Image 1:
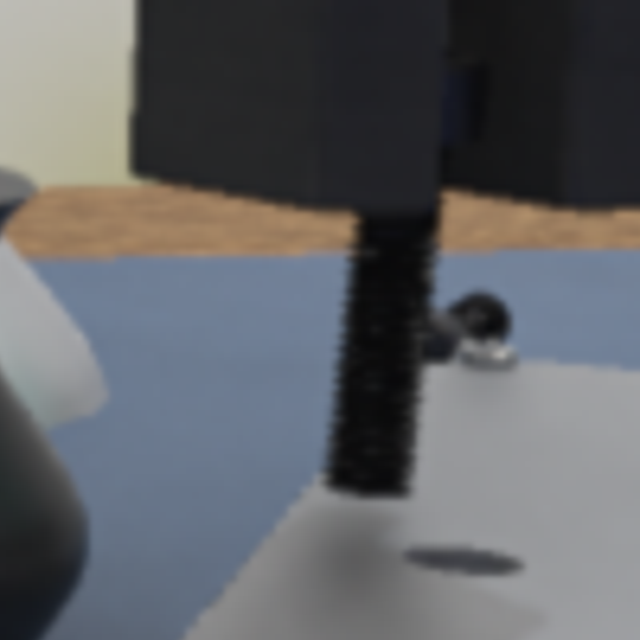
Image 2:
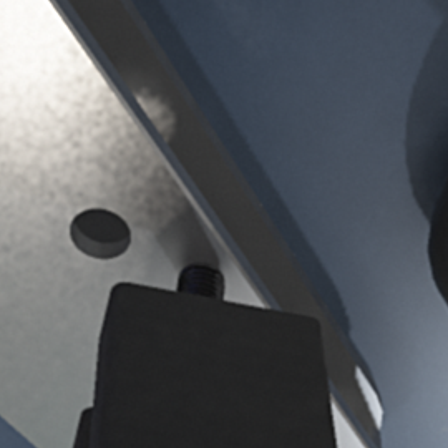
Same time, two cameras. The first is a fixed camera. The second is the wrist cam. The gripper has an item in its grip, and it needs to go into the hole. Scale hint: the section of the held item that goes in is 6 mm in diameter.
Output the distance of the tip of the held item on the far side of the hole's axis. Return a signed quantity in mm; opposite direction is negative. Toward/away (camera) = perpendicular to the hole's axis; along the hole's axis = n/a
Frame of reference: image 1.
12

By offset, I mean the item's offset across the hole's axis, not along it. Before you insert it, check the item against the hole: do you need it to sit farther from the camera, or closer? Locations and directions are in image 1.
Closer
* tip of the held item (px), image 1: (366, 489)
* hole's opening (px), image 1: (463, 560)
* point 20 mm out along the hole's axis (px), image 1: (497, 234)
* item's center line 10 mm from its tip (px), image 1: (384, 333)
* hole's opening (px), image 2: (100, 234)
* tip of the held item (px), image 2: (201, 280)
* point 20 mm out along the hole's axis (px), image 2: (75, 351)
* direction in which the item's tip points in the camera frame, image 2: [0.09, -0.76, 0.64]
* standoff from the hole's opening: 1 mm
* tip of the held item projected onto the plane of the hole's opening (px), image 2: (202, 273)
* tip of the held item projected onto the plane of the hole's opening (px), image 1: (364, 509)

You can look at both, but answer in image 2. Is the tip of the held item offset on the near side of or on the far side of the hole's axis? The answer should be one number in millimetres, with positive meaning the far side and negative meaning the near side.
3

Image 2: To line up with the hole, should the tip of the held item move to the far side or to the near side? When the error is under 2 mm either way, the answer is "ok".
near side
